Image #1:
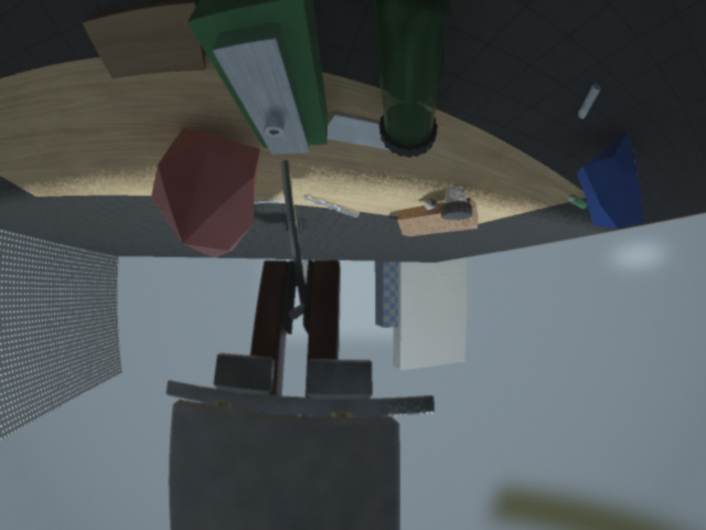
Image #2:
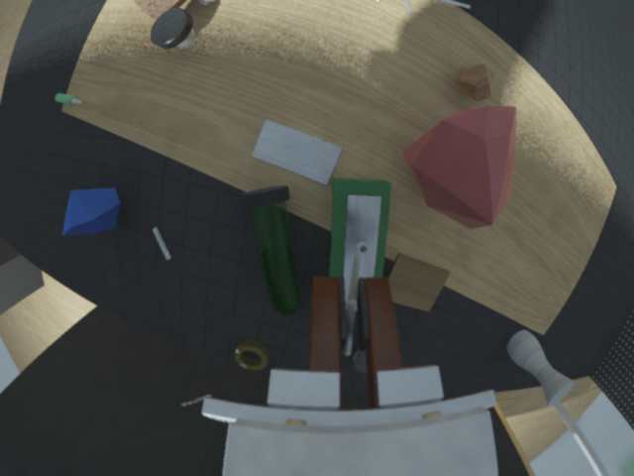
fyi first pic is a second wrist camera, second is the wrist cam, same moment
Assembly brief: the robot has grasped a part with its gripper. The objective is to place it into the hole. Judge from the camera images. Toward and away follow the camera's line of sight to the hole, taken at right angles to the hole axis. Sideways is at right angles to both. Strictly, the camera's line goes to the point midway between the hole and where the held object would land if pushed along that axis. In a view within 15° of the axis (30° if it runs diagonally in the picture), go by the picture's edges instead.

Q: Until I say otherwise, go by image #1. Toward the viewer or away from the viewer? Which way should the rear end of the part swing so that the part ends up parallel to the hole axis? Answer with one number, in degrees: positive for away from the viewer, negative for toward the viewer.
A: 0
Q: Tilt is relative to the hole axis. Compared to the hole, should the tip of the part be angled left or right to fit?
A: Right.
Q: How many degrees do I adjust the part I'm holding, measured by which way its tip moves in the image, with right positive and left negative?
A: 10°
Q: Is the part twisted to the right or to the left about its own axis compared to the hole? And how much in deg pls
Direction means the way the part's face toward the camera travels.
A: Unclear from this view: probably between 27° left and 12° right. A closer look or another angle would help.
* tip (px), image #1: (284, 161)
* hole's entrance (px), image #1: (274, 132)
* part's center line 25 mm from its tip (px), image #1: (291, 216)
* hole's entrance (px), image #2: (363, 249)
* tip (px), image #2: (357, 253)
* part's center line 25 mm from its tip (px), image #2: (355, 269)
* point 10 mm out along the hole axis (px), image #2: (365, 254)
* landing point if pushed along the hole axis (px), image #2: (354, 245)
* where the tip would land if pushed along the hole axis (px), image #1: (287, 133)
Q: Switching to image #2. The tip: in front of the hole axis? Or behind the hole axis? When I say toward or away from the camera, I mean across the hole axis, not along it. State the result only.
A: in front
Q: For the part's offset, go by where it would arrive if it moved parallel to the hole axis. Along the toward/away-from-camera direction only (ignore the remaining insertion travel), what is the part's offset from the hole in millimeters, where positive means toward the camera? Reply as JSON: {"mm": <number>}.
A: {"mm": 4.1}
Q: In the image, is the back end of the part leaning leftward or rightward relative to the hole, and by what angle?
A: Leftward, 7°
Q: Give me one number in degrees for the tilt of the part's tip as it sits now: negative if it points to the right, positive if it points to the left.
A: -7°
